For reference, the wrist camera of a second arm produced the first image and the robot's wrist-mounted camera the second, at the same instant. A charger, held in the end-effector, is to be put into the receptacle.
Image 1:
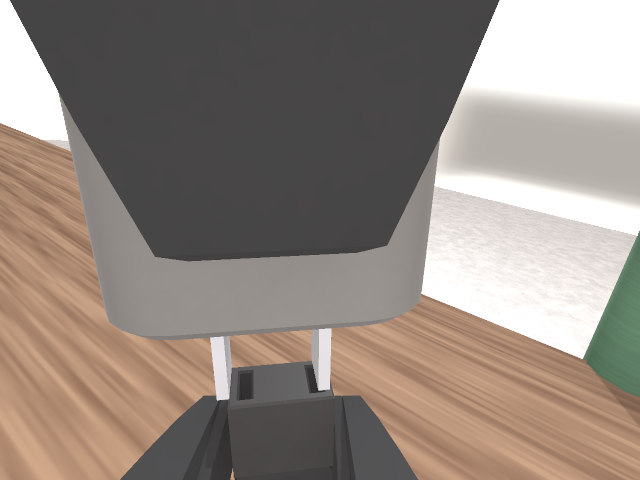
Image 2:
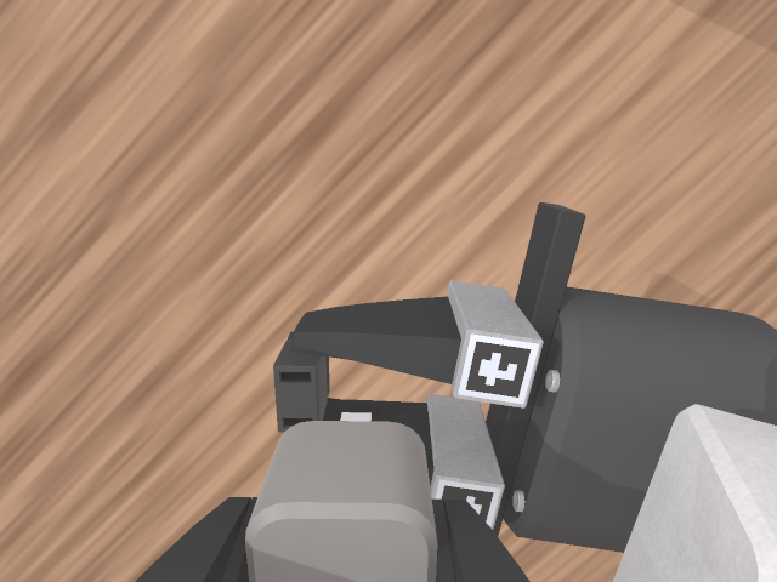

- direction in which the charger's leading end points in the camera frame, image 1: [0.00, 0.93, 0.36]
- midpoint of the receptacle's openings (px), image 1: (280, 381)
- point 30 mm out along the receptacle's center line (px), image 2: (267, 484)
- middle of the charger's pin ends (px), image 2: (357, 440)
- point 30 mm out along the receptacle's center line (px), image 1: (275, 227)
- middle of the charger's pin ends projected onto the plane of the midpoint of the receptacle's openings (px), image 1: (276, 455)
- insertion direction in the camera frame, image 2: [0.01, -0.29, 0.96]
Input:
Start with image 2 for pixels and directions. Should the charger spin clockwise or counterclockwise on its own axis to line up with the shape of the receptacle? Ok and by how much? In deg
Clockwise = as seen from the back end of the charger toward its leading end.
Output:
0°
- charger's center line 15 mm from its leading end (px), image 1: (269, 279)
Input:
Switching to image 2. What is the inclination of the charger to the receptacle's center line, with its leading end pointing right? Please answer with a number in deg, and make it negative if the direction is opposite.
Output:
0
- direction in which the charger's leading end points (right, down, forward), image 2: [0.01, -0.29, 0.96]
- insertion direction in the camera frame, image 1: [0.00, 0.93, 0.36]
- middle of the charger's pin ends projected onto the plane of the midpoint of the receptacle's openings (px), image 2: (360, 406)
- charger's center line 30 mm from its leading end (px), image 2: (346, 553)
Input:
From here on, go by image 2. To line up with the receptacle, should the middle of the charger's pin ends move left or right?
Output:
left
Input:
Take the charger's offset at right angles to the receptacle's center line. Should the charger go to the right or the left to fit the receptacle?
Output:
It should go to the left.
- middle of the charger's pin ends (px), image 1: (273, 379)
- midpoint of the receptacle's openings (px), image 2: (296, 400)
